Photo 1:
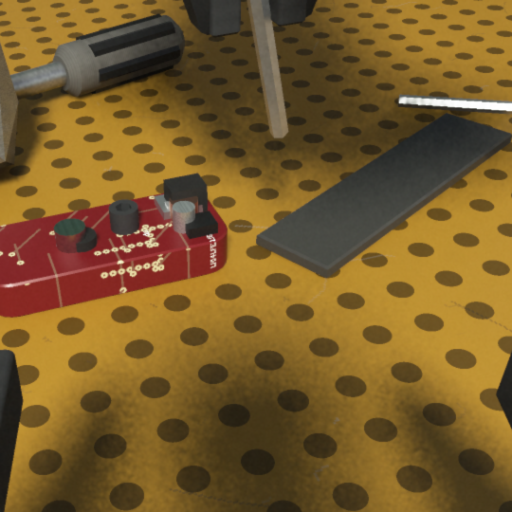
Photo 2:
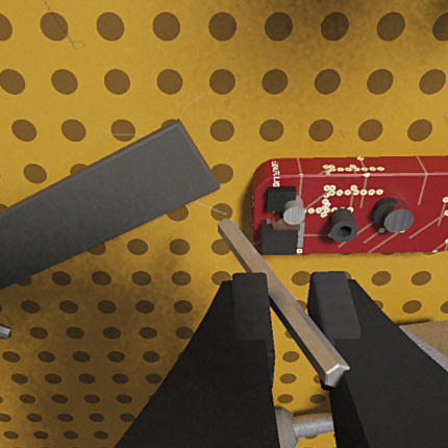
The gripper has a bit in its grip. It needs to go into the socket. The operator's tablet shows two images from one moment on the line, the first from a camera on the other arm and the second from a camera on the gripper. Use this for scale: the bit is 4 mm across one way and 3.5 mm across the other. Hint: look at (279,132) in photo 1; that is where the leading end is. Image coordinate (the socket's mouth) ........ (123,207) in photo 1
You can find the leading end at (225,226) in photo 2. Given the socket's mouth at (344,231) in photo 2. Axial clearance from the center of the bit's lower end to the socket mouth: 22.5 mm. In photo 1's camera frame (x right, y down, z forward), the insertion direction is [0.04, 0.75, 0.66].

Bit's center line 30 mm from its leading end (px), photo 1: (260,17)
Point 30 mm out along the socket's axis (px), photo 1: (113,90)
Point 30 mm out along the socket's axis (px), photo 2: (367,310)
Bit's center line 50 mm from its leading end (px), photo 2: (328,363)
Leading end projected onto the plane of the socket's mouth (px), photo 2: (224,172)
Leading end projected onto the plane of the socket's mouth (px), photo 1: (274,220)

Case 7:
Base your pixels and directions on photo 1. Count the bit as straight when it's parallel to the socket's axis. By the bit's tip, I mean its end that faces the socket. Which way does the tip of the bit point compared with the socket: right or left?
Right

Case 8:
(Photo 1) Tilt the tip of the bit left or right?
Left

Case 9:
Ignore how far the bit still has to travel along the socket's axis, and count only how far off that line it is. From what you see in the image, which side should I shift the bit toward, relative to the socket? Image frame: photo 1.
The left

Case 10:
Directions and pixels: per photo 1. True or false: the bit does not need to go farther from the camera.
False

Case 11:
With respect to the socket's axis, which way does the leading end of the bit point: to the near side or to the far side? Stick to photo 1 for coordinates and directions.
Far side

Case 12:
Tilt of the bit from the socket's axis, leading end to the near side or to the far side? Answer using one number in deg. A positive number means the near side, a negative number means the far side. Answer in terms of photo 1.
-17
